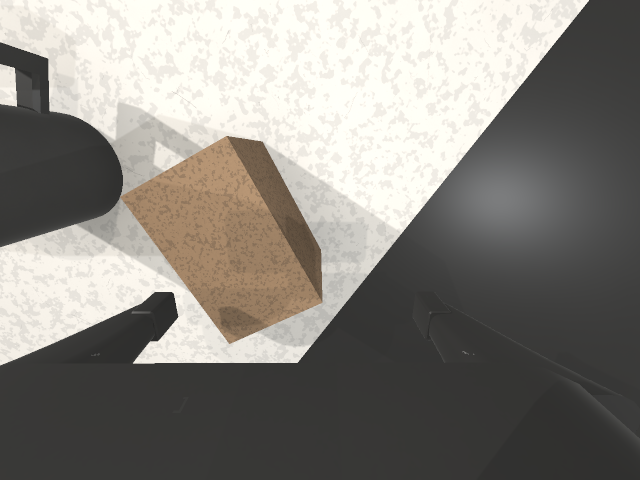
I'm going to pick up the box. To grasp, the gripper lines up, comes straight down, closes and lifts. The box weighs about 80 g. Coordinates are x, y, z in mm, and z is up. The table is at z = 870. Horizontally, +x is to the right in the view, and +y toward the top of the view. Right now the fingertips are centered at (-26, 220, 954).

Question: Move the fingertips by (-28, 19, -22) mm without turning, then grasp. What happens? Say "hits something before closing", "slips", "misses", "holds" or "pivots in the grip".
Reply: holds

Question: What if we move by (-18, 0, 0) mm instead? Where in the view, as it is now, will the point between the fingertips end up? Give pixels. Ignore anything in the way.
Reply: (252, 304)

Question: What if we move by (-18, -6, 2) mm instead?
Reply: (254, 319)

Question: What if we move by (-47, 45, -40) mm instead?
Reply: (209, 186)

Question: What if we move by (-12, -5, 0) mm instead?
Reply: (268, 315)
